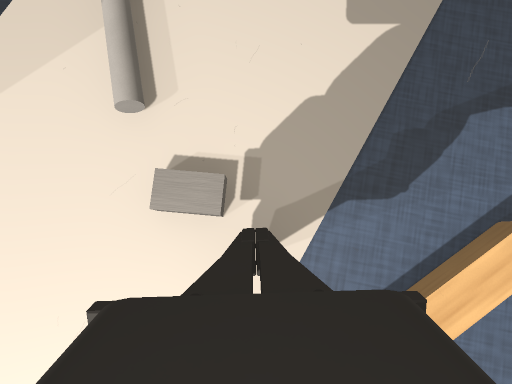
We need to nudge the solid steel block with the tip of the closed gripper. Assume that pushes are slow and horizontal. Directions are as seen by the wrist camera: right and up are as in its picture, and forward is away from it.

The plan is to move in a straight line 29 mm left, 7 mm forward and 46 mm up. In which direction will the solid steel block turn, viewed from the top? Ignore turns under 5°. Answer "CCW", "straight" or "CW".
CCW

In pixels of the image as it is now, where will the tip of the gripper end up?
(206, 163)

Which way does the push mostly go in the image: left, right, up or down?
up

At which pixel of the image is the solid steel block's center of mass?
(190, 193)
